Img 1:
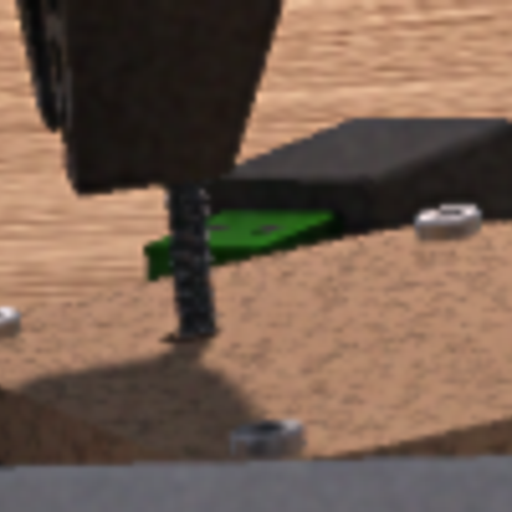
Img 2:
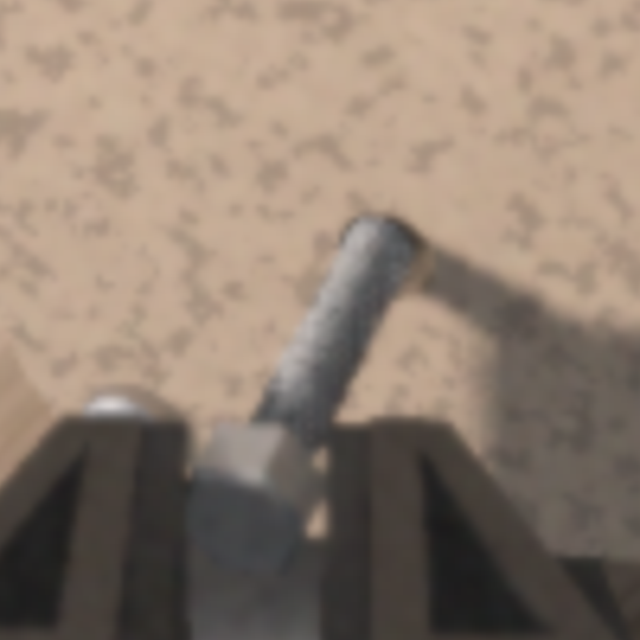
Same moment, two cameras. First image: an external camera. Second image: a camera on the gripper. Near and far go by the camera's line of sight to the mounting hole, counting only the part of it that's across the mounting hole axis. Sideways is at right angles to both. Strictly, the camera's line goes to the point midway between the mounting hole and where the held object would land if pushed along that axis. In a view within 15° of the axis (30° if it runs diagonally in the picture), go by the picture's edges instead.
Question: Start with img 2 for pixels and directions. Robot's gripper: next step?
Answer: It's lined up and straight, so guide it straight in.
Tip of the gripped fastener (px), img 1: (197, 331)
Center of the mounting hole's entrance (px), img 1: (190, 335)
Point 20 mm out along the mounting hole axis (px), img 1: (163, 56)
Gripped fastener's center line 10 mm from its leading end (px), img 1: (184, 193)
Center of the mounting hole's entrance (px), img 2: (386, 256)
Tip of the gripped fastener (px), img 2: (381, 247)
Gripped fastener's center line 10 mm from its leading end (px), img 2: (304, 396)
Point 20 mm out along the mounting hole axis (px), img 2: (220, 585)
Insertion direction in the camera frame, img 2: [0.32, -0.41, 0.85]
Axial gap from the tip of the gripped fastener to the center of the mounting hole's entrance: 0 mm
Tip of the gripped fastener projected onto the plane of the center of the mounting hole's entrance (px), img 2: (382, 245)
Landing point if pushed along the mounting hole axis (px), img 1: (197, 333)
